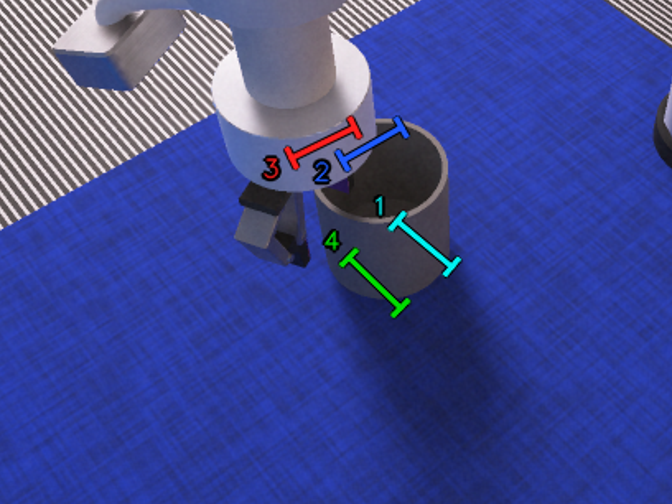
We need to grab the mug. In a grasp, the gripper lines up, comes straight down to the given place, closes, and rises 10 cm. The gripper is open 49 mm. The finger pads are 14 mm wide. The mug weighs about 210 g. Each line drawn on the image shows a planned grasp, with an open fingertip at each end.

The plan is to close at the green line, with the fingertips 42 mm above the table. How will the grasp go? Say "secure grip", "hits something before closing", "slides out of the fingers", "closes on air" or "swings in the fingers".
hits something before closing
